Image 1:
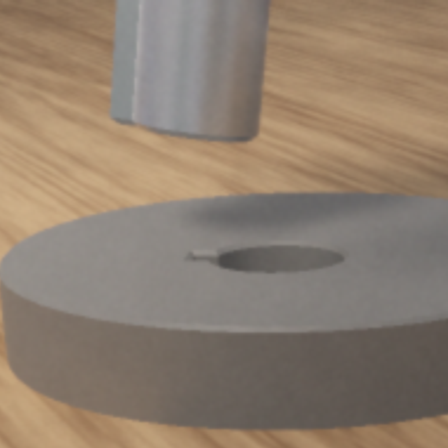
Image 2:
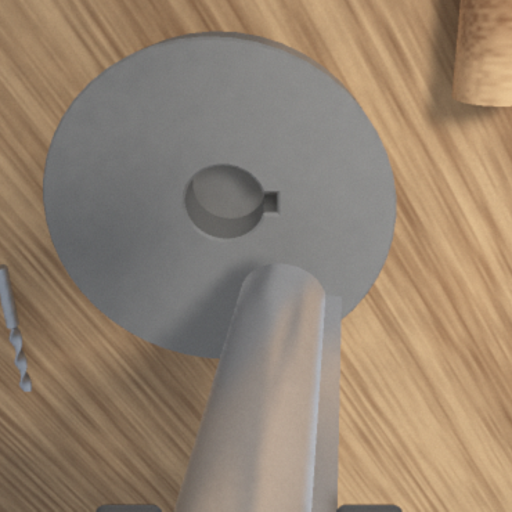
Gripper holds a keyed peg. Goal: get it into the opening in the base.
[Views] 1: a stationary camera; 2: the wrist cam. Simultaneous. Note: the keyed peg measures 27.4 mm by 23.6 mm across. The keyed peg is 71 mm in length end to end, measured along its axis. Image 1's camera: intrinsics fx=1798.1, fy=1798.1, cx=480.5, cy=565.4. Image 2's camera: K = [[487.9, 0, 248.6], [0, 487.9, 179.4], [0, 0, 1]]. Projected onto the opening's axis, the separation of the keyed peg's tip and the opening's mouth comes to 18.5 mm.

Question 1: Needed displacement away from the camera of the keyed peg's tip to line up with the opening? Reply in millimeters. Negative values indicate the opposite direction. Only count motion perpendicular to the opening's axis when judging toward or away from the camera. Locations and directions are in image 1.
-21.9
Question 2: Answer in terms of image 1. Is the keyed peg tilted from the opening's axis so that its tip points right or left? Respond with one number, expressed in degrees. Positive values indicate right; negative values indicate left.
-7.8
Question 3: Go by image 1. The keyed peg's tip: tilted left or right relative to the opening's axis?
left
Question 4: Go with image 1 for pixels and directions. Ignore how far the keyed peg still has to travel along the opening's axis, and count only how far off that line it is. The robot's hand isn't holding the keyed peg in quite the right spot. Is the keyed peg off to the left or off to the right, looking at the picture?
It's off to the left.
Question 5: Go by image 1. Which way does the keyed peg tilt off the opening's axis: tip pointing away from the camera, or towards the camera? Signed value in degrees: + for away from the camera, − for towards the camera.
-3.7
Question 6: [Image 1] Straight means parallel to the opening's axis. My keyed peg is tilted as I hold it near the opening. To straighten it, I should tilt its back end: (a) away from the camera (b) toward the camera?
b
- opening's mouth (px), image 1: [278, 255]
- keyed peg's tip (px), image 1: [195, 133]
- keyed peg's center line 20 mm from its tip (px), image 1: [203, 23]
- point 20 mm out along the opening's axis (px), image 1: [273, 144]
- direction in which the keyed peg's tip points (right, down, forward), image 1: [-0.13, 0.94, 0.31]
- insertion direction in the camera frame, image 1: [0.00, 0.92, 0.39]
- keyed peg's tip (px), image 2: [283, 296]
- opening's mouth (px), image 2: [224, 204]
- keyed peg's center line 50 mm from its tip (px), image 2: [251, 473]
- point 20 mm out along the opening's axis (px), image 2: [216, 236]
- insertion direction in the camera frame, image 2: [0.06, -0.37, 0.93]
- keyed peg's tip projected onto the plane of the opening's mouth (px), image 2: [283, 260]
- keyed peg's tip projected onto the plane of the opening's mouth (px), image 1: [201, 231]
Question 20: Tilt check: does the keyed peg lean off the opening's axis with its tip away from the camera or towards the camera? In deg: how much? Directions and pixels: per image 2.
towards, 5.8°
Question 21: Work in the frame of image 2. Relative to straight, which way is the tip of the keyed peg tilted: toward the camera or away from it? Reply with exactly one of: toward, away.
toward
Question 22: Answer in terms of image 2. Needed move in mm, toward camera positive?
17.1 mm
